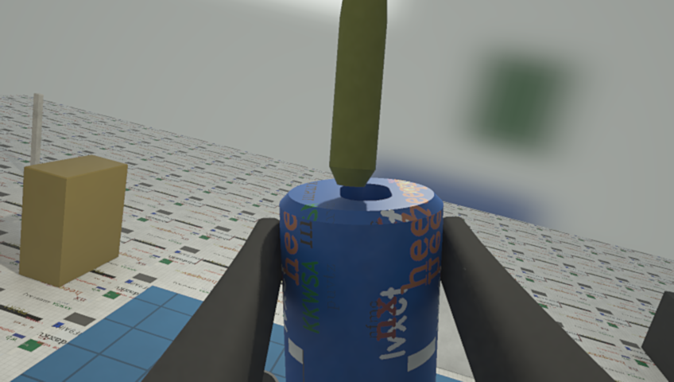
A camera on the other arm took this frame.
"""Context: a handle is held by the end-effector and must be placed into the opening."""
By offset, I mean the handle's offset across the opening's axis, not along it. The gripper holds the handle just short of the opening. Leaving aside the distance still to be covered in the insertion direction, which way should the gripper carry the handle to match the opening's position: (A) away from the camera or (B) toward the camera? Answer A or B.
A
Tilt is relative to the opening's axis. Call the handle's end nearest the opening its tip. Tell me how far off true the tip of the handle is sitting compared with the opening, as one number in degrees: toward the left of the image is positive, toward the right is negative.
4°
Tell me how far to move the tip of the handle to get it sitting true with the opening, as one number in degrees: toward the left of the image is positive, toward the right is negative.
-4°
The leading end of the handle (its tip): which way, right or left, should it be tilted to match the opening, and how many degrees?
Right, 4°
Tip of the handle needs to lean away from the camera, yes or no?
Yes
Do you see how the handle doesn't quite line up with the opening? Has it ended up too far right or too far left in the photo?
It's ended up too far left.
